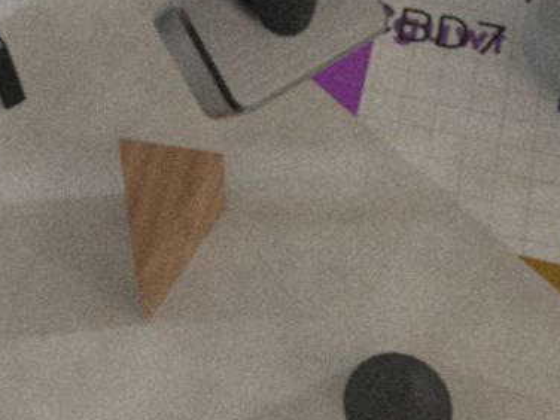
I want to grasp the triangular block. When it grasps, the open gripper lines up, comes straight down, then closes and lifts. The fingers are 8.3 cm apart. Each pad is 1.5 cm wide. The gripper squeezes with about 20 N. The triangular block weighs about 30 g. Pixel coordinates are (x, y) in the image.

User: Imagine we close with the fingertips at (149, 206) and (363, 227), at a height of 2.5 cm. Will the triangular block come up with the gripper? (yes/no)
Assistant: no
